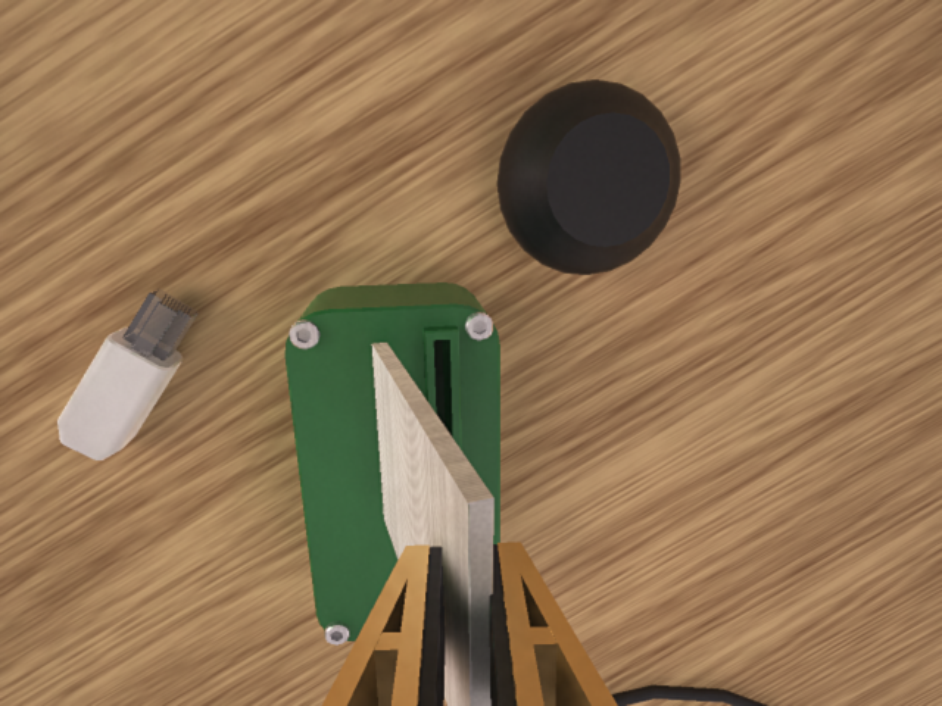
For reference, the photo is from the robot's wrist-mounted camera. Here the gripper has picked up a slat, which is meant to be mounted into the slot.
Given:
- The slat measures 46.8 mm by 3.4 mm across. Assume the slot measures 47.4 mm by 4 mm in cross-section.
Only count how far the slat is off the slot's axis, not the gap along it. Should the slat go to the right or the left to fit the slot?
It should go to the right.
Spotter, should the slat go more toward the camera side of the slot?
No
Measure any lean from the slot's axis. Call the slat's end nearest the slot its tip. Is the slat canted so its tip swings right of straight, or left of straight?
Left
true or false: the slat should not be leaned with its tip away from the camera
false
